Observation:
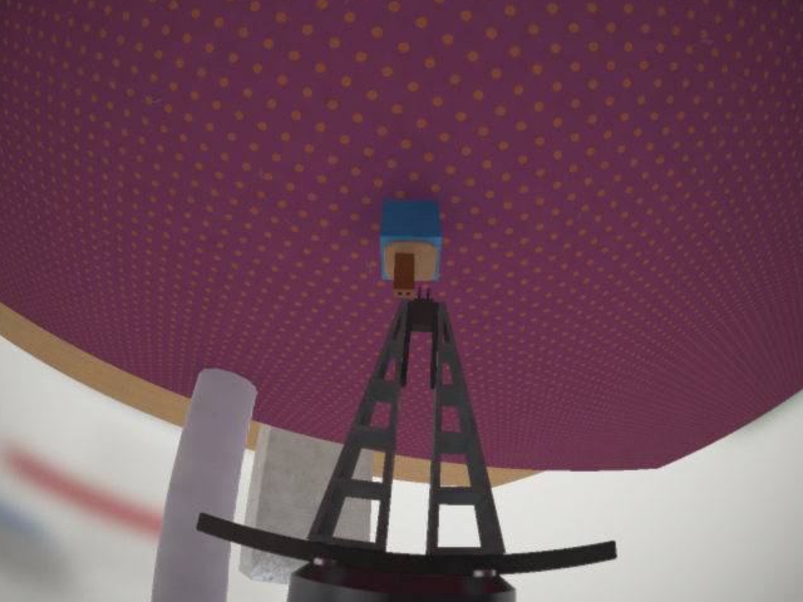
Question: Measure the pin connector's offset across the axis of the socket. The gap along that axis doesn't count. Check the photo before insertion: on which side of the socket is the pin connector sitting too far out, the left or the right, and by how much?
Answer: The right, 8 mm
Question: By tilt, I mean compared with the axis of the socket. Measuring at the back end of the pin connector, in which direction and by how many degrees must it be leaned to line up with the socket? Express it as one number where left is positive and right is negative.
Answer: -4°
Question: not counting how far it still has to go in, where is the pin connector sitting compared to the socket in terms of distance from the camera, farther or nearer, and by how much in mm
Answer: nearer, 4 mm
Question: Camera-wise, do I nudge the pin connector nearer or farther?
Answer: farther
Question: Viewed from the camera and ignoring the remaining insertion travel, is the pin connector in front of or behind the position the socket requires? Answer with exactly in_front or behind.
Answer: in_front
